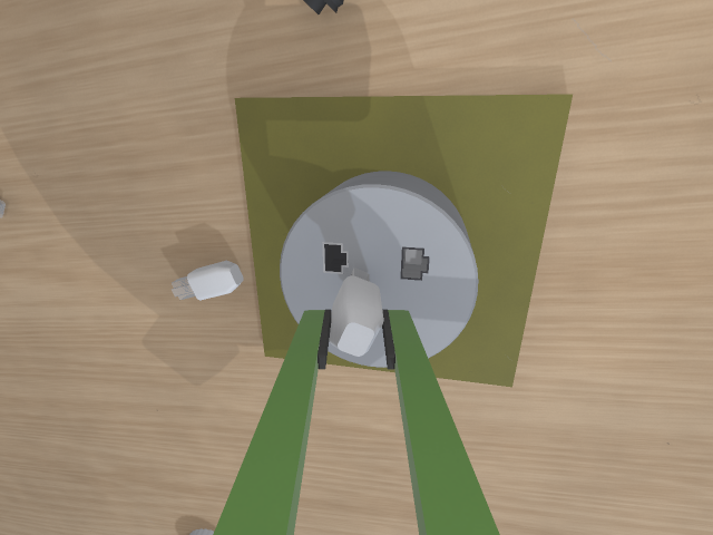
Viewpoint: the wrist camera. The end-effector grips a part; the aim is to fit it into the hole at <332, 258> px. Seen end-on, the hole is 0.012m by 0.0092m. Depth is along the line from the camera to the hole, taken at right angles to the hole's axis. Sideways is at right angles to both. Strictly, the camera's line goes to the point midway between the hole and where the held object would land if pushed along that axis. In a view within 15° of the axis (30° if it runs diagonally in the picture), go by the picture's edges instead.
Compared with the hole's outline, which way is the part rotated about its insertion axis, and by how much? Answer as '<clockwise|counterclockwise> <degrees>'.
clockwise 24

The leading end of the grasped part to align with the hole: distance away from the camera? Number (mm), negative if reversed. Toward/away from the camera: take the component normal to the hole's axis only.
-3

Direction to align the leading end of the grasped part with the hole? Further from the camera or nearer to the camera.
nearer

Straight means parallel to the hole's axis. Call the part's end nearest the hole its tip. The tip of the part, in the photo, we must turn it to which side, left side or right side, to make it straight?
right

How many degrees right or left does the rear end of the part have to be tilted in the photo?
10° left.

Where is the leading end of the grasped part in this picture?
(355, 281)

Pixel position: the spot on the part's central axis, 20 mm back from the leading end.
(355, 305)

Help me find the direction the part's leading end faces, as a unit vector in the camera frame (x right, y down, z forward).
[0.00, -0.38, 0.92]

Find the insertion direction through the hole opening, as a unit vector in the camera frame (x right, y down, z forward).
[0.19, -0.37, 0.91]

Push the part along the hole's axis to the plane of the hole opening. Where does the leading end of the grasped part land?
(356, 280)
